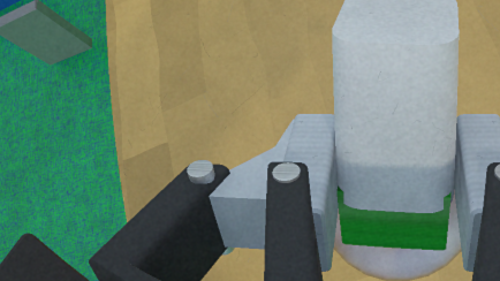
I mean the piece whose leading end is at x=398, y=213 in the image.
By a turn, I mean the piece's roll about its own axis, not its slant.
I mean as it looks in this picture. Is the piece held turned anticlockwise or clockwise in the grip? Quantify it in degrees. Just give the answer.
5 deg clockwise
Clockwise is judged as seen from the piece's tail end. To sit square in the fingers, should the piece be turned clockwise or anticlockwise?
Anticlockwise
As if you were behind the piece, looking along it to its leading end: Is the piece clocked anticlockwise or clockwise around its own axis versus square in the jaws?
Clockwise
